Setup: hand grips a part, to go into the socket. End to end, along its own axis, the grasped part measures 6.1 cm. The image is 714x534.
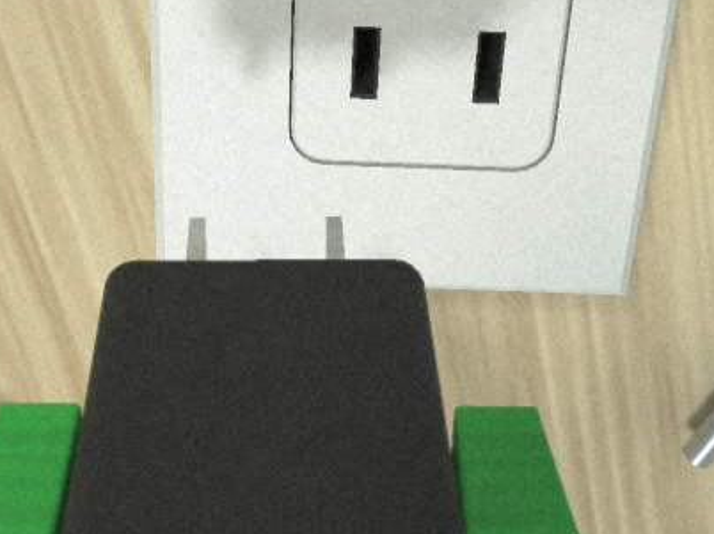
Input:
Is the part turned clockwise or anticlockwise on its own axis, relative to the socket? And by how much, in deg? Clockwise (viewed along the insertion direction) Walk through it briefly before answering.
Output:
Across its tip, its midline runs from [191, 246] to [341, 245]
Matched to the socket, that would run from [191, 244] to [341, 247]
So it's rolled about 2° anticlockwise
=> anticlockwise, 2°

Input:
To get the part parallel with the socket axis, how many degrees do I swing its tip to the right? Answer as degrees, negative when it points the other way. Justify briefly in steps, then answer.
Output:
Tip at [266, 246]
30 mm back along its center line: [265, 411]
If it were straight, that would be at [254, 422]
The difference has a component of 11.3 px to the right
At about 12.39 px/mm, that's 11.3 / 12.39 = 0.9 mm
Its tail end leans asin(0.9 / 30) = 2° that way, so its tip points to the left
=> 2

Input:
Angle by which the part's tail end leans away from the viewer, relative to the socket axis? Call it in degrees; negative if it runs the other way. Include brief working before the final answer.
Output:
Tip at [266, 246]
30 mm back along its center line: [265, 411]
If it were straight, that would be at [254, 422]
The difference has a component of 11.1 px toward the viewer
At about 10.41 px/mm, that's 11.1 / 10.41 = 1.1 mm
Its tail end leans asin(1.1 / 30) = 2° that way, so its tip points away from the viewer
=> -2

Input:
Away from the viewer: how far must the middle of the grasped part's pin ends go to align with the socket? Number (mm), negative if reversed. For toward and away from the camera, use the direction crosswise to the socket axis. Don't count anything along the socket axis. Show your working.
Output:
Tip at [266, 246], socket at [427, 65]
Gap along the axis ≈ 24.6 mm
Pushed straight in, it lands at [273, 134]
Its miss has a component of 65.7 px away from the viewer
Scale that way ≈ 9.19 px/mm
Offset = 65.7 / 9.19 = 7.1 mm
=> -7.1

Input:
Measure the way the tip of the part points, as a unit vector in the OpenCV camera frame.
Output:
[-0.03, -0.61, 0.79]

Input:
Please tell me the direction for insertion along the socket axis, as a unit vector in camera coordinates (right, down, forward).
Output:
[0.00, -0.64, 0.77]

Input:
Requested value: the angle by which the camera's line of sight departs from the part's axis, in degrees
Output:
26°

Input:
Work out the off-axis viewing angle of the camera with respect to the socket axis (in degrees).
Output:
22°

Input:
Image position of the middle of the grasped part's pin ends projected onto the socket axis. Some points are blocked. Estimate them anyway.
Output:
[438, 171]
